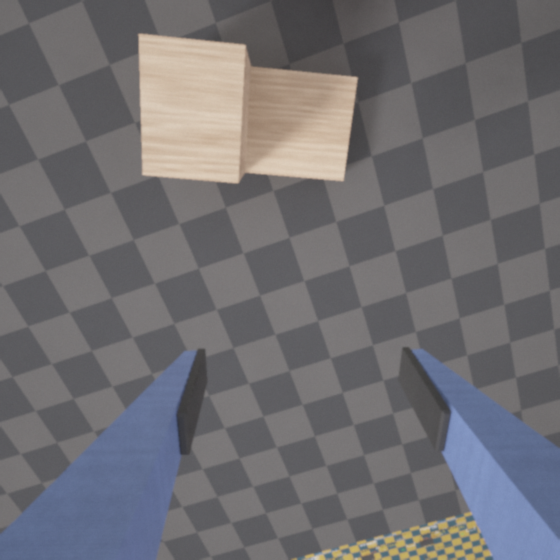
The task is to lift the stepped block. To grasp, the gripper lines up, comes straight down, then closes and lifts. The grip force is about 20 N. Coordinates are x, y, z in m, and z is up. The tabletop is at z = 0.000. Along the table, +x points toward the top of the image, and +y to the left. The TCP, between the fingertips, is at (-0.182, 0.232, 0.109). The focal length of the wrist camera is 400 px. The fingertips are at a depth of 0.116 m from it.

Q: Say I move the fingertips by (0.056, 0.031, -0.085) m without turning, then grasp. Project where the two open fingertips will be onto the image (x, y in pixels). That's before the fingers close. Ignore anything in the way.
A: (155, 150) and (282, 151)

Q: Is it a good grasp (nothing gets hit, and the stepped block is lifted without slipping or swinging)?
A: Yes.

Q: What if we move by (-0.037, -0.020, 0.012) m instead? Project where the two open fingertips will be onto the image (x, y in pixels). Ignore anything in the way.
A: (277, 496) and (467, 492)

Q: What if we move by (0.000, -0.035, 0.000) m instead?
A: (327, 363) and (516, 361)

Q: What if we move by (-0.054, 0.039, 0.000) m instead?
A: (97, 508) and (266, 505)

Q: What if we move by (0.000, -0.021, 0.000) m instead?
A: (278, 364) and (469, 362)

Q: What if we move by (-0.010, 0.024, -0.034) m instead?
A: (157, 338) and (307, 337)

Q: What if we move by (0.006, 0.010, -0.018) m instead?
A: (183, 317) and (355, 317)

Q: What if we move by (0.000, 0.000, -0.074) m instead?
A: (230, 278) and (350, 278)

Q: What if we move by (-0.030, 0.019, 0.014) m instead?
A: (137, 488) and (337, 485)
